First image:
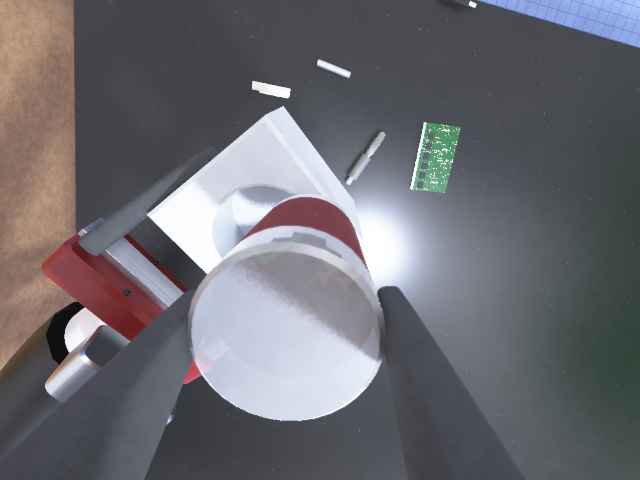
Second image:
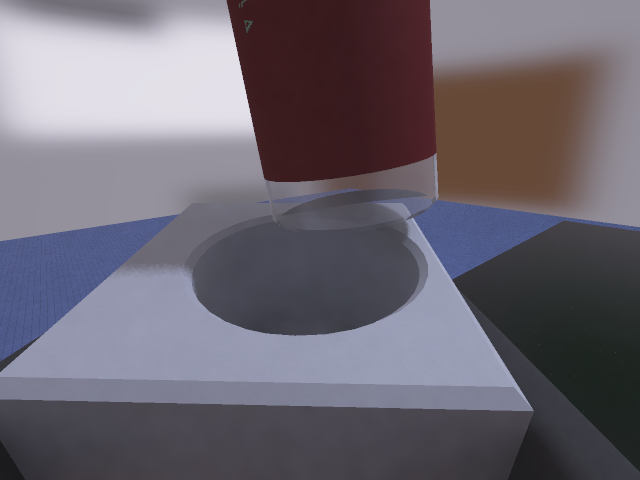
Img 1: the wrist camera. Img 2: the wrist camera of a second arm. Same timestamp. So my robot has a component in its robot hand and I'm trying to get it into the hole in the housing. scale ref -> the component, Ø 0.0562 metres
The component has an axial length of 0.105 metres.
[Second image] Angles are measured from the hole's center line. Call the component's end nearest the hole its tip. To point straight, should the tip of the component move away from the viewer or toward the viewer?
away
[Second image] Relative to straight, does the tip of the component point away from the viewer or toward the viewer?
toward
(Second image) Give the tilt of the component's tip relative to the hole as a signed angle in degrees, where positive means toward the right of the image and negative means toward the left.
+8.8°
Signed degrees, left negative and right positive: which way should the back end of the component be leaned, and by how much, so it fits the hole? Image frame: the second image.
+8.8°
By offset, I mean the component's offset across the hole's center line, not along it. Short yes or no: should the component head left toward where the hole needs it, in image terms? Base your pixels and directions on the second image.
Yes
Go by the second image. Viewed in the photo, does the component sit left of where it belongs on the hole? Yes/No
No
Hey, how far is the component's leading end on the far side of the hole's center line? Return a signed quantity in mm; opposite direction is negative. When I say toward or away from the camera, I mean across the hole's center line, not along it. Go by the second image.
23
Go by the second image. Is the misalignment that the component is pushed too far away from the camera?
Yes
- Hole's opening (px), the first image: (264, 238)
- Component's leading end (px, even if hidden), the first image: (308, 240)
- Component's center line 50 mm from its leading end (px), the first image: (301, 270)
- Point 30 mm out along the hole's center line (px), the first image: (254, 262)
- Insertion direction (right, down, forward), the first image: [0.02, -0.40, 0.91]
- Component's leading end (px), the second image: (353, 207)
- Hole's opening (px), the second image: (306, 253)
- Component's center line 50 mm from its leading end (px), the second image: (332, 48)
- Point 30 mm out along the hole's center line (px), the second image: (303, 150)
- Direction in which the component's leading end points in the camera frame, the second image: [0.16, 0.94, 0.31]
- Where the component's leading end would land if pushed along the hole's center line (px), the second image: (352, 223)
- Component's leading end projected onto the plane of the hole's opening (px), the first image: (308, 236)
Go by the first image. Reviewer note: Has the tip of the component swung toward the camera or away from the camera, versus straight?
The tip has swung 9.8° away from the camera.
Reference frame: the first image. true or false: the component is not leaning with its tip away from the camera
false
